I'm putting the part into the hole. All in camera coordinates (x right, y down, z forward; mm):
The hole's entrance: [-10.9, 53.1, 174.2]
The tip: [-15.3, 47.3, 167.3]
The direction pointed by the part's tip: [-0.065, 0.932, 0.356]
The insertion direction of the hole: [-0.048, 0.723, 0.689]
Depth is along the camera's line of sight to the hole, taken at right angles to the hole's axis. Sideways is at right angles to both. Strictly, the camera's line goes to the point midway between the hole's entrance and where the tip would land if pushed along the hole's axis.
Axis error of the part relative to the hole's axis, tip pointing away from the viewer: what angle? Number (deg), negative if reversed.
-23
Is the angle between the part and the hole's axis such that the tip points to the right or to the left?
Left
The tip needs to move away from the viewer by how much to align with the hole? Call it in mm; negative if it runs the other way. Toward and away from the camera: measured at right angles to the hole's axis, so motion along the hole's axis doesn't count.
0.7
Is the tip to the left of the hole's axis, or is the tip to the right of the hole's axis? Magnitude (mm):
Left, 4.9 mm
